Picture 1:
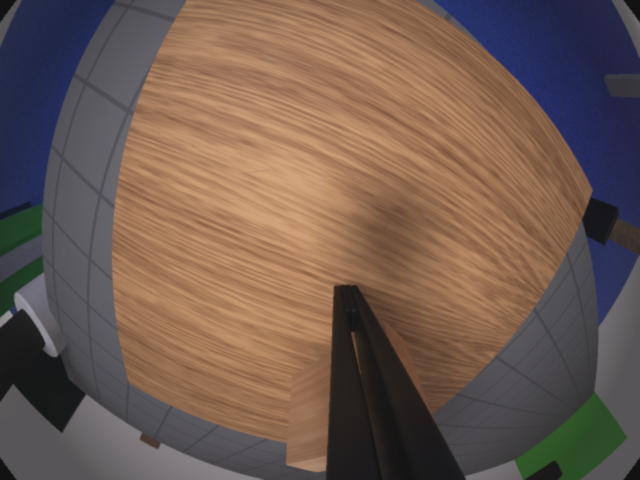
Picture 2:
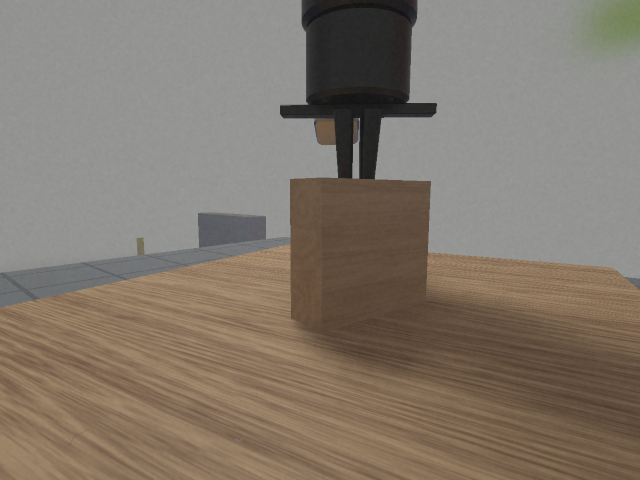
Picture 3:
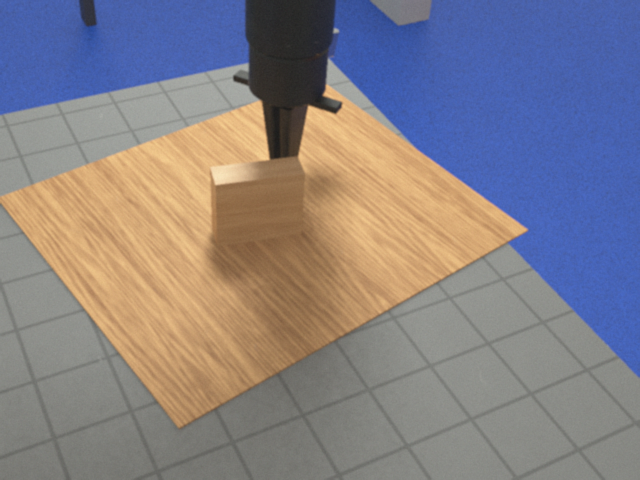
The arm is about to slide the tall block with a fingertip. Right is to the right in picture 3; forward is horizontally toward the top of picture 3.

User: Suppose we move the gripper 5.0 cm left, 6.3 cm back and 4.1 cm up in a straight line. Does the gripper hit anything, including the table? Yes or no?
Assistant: Yes
